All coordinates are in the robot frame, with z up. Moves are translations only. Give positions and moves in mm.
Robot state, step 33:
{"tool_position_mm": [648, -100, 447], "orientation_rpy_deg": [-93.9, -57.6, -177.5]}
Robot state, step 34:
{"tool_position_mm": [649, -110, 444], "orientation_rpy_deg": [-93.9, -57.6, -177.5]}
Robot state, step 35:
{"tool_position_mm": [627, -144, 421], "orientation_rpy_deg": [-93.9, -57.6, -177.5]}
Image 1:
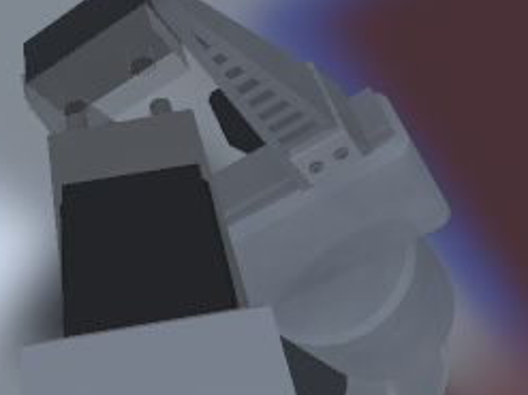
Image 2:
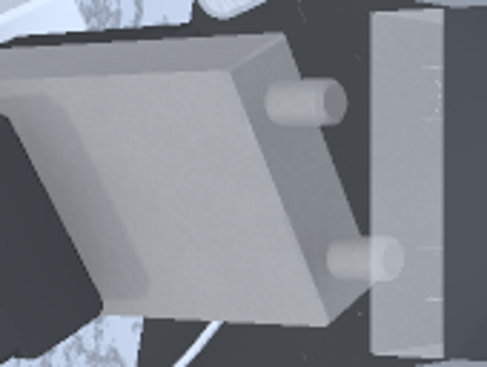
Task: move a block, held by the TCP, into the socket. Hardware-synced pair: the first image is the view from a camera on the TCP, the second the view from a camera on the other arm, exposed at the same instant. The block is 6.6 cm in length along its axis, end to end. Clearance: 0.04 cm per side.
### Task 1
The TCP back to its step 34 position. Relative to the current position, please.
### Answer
[22, 34, 23]
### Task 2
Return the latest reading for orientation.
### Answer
[-93.9, -57.6, -177.5]
